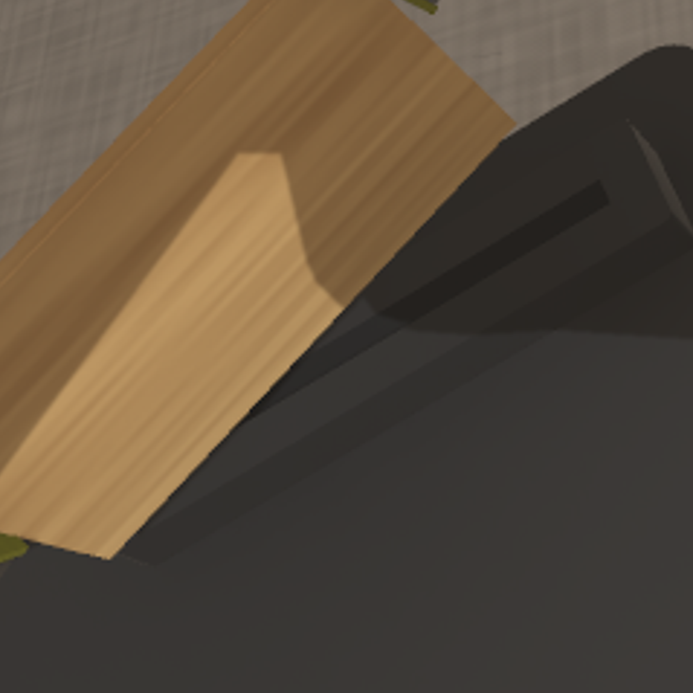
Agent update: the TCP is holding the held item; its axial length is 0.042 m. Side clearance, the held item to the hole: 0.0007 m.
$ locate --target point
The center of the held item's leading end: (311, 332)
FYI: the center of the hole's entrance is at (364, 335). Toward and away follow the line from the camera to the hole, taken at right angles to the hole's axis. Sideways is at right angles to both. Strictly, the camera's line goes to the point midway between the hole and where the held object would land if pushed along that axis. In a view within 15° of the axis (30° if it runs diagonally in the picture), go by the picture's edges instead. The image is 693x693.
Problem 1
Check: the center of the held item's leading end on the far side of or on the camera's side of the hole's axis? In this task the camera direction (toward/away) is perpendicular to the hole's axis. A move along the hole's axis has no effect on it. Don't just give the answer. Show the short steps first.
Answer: Leading end at (311, 332), hole at (364, 335)
Gap along the axis ≈ 9.5 mm
Pushed straight in, it lands at (357, 361)
Its miss has a component of 8.1 px towards the camera
Scale that way ≈ 6.42 px/mm
Offset = 8.1 / 6.42 = 1.3 mm
Final answer: Camera's side
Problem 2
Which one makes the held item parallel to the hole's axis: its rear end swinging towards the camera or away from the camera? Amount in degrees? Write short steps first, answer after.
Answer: Leading end at (311, 332)
30 mm back along its center line: (149, 244)
If it were straight, that would be at (136, 220)
The difference has a component of 23.1 px towards the camera
At about 6.8 px/mm, that's 23.1 / 6.8 = 3.4 mm
Its rear end leans asin(3.4 / 30) = 7° that way, so its leading end points away from the camera
Final answer: Away, 7°
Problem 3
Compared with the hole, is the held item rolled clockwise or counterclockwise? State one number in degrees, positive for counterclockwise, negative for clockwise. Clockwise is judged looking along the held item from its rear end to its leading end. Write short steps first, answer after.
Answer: Across its leading end, its midline runs from (108, 549) to (509, 121)
Matched to the hole, that would run from (76, 469) to (557, 188)
So it's rolled about 20° counterclockwise
Final answer: +20
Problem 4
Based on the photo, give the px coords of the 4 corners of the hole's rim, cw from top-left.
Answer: (135, 459), (599, 179), (610, 203), (139, 486)
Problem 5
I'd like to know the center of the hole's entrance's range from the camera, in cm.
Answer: 18.4 cm
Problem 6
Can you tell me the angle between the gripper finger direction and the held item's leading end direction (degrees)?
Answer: 22°
